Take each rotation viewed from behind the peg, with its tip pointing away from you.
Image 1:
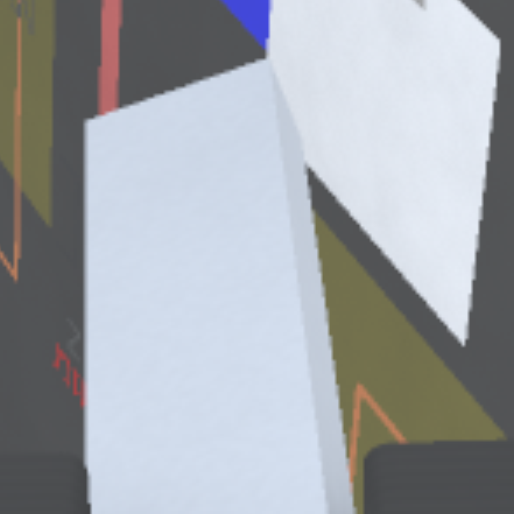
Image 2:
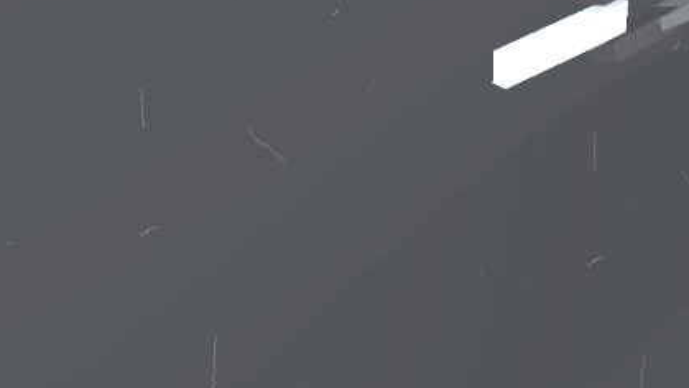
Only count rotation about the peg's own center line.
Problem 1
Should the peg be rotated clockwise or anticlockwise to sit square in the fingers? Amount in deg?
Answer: Clockwise, 18°
